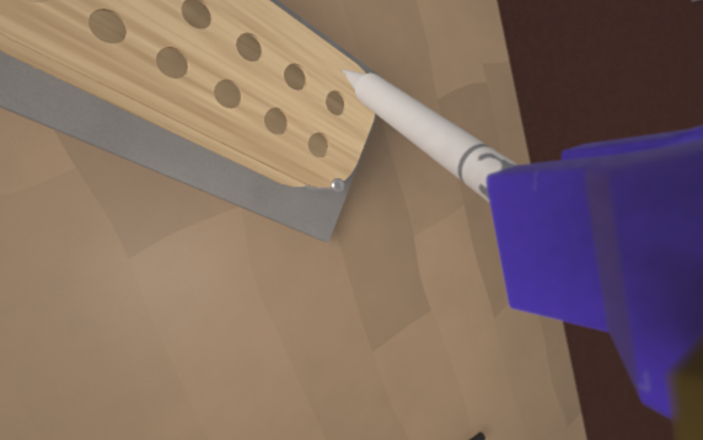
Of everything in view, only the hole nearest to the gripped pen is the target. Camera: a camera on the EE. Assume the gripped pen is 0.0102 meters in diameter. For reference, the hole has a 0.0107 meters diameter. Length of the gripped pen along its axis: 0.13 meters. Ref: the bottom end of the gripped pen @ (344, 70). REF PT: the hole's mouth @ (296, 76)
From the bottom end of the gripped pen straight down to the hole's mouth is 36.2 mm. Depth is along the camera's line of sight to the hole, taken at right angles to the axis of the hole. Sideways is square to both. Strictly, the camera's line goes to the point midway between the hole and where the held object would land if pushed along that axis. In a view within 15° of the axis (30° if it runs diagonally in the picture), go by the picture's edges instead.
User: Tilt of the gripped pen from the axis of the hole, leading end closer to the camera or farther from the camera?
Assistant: Farther
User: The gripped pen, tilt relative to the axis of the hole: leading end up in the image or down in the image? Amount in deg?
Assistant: Up, 19°
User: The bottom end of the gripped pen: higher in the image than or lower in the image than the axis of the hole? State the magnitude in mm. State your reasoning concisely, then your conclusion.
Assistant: Leading end at (344, 70), hole at (296, 76)
Gap along the axis ≈ 36.2 mm
Pushed straight in, it lands at (298, 84)
Its miss has a component of 8.2 px down in the image
Scale that way ≈ 2.58 px/mm
Offset = 8.2 / 2.58 = 3.2 mm
Answer: Lower, 3.2 mm
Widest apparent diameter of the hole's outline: 28 px
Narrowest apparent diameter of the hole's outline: 23 px
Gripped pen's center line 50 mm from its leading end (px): (405, 114)
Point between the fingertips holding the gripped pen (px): (552, 220)
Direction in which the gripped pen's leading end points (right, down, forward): [-0.50, -0.47, 0.73]
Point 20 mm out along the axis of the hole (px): (320, 69)
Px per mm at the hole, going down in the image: 2.6
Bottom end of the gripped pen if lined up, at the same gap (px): (342, 61)
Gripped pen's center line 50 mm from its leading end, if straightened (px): (436, 43)
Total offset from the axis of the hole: 3.2 mm
